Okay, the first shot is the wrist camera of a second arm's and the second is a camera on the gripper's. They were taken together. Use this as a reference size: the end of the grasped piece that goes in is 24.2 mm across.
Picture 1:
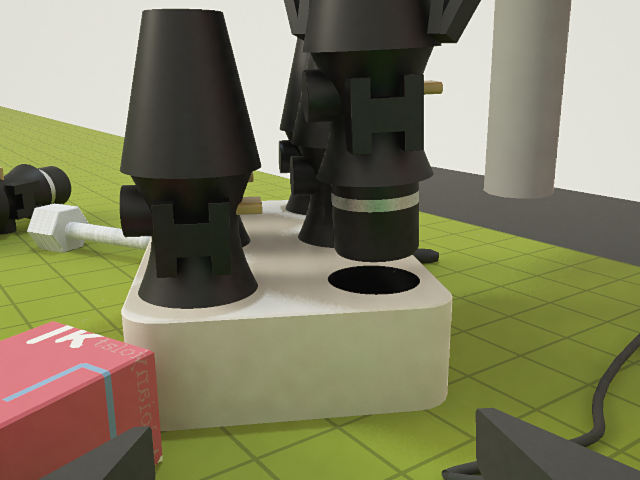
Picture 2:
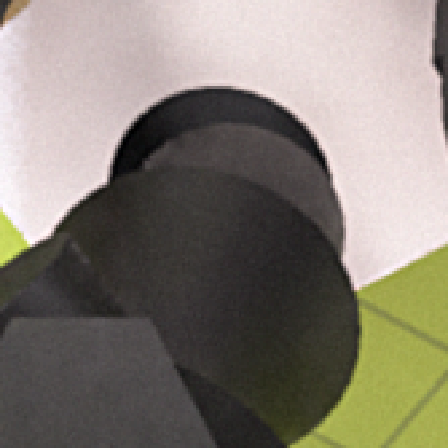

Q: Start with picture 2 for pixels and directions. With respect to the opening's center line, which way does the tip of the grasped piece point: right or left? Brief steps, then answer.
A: Tip at (235, 228)
20 mm back along its center line: (194, 318)
If it were straight, that would be at (205, 324)
The difference has a component of 11.6 px left
At about 10.3 px/mm, that's 11.6 / 10.3 = 1.1 mm
Its rear end leans asin(1.1 / 20) = 3° that way, so its tip points right
Final answer: Right
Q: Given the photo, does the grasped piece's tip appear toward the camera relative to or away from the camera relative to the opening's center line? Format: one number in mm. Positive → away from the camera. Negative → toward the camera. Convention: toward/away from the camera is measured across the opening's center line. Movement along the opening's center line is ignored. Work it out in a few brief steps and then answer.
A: Picture 2: tip at (235, 228), opening at (218, 198)
Picture 1: tip at (376, 249), opening at (373, 279)
Let g be the gap along the axis, d the offset away from picture 2's camera, and s the offset to the right in picture 2
s ≈ 2.8 mm
In picture 2 it looks 2.4 mm out along the axis: 0.45 g + 0.89 d - 0.02 s = 2.4
In picture 1 it looks 8.6 mm out along the axis: 0.95 g - 0.19 d + 0.25 s = 8.6
Solving: g = 8.1 mm, d = -1.3 mm
Final answer: -1.3
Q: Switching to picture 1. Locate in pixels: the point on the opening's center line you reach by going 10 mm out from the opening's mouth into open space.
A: (374, 245)
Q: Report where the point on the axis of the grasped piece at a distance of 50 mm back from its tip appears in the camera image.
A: (372, 67)
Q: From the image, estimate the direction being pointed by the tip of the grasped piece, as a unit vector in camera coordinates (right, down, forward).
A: [0.05, 0.95, 0.30]
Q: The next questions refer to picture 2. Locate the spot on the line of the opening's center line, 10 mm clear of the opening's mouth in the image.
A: (204, 240)
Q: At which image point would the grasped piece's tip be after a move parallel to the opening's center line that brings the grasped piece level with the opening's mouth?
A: (245, 195)
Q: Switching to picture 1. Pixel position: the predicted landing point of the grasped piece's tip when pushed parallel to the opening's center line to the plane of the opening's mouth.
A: (375, 275)
